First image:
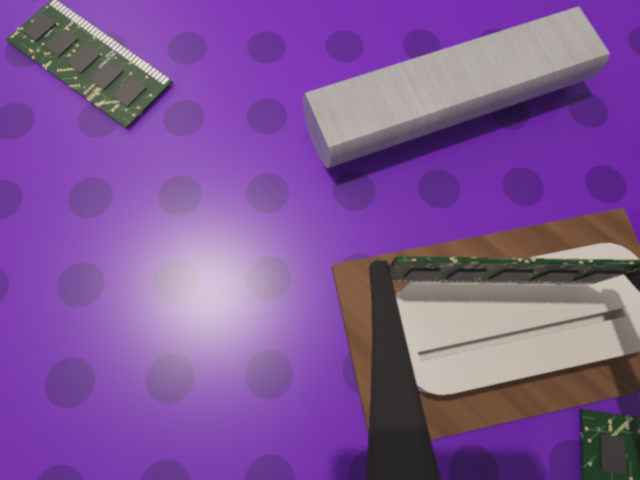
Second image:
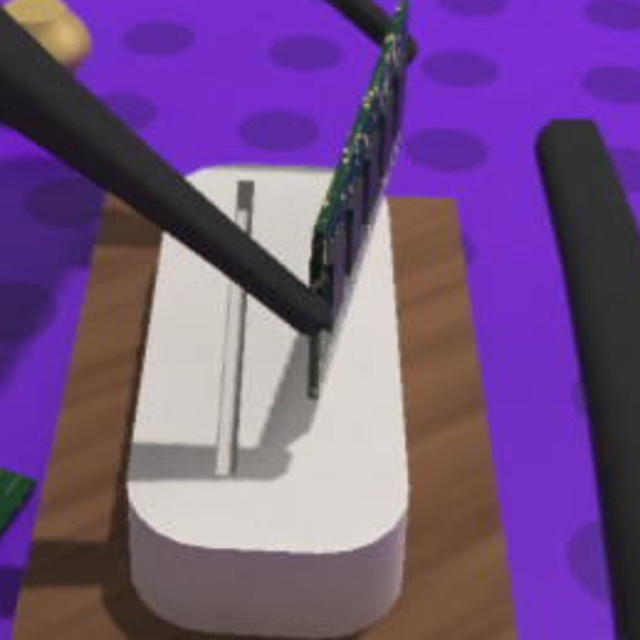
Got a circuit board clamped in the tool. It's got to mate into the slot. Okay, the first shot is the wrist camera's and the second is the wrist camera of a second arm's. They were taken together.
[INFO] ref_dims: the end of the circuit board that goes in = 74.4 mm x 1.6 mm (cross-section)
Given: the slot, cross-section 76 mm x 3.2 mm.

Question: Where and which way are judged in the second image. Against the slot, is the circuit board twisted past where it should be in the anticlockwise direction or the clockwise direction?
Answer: clockwise

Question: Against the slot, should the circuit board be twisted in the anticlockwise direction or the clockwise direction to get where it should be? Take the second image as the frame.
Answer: anticlockwise

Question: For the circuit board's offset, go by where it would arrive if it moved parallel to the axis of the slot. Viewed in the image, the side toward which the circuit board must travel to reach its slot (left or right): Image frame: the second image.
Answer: Left

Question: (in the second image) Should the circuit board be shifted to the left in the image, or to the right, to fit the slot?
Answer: It should be shifted to the left.

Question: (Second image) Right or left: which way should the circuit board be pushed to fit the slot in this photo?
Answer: It should be pushed to the left.

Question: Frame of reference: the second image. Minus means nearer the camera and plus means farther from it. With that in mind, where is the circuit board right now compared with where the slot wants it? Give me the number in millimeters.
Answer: +9 mm

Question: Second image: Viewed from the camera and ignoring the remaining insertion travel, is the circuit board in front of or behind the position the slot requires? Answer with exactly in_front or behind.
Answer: behind
